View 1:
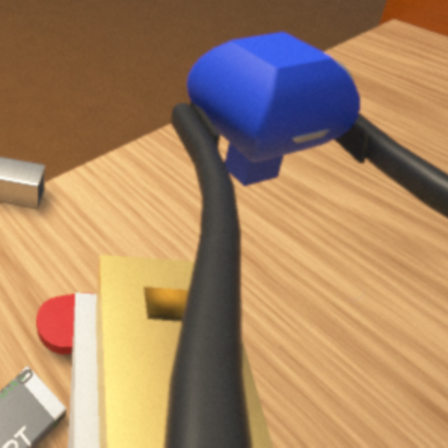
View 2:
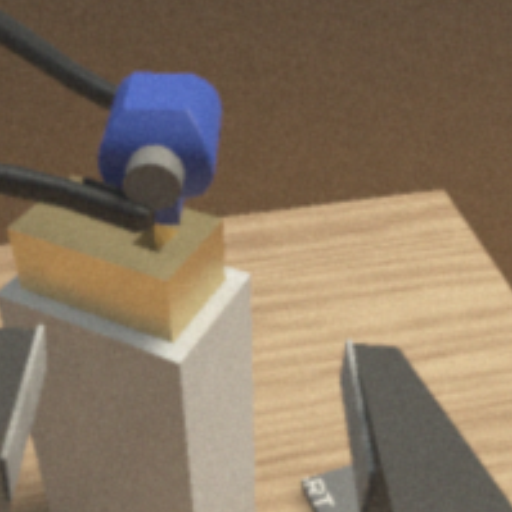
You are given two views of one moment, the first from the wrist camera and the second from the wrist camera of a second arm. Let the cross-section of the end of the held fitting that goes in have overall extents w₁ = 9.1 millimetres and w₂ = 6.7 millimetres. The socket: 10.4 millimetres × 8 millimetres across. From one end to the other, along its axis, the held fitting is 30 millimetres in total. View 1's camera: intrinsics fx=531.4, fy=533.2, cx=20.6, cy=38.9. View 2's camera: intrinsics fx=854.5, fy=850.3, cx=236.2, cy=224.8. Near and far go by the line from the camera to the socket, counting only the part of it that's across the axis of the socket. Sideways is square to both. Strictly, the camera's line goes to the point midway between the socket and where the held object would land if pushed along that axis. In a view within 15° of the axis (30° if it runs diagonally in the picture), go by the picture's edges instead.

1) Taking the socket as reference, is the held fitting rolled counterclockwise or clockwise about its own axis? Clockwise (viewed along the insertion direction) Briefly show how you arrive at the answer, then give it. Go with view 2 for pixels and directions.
Across its leading end, its midline runs from (152, 211) to (181, 212)
Matched to the socket, that would run from (154, 208) to (179, 216)
So it's rolled about 25° counterclockwise
So: Counterclockwise

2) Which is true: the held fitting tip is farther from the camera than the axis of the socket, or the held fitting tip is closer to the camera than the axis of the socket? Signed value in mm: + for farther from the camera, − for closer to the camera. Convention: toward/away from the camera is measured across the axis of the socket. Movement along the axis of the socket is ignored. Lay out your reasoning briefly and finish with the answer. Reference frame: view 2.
View 2: leading end at (166, 212), socket at (155, 237)
View 1: leading end at (250, 173), socket at (169, 304)
Let g be the gap along the axis, d the offset away from view 2's camera, and s the offset to the right in view 2
s ≈ 3.3 mm
In view 2 it looks 5.2 mm out along the axis: 0.8 g + 0.6 d - 0.01 s = 5.2
In view 1 it looks 30.5 mm out along the axis: 0.62 g - 0.62 d + 0.49 s = 30.5
Solving: g = 23.7 mm, d = -22.9 mm
So: -22.9

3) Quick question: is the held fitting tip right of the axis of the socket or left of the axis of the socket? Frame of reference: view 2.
Right

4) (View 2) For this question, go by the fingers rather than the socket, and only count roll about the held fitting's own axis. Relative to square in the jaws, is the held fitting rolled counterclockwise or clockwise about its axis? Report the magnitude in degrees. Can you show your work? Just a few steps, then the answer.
Across its leading end, its midline runs from (152, 211) to (181, 212)
Square in the fingers, that would run from (153, 209) to (179, 215)
So it's rolled about 20° counterclockwise
So: Counterclockwise, 20°

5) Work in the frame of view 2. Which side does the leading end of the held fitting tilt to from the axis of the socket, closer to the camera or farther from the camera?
Farther

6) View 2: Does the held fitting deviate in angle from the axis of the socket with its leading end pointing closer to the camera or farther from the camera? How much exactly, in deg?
Farther, 3°
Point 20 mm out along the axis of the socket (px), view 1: (181, 237)
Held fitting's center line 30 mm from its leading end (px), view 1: (279, 50)
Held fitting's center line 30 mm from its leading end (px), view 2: (159, 92)
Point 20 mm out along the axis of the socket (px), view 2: (148, 171)
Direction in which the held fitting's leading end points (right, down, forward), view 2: [-0.01, 0.78, 0.63]
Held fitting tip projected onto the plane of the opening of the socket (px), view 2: (174, 294)
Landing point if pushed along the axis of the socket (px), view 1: (231, 250)
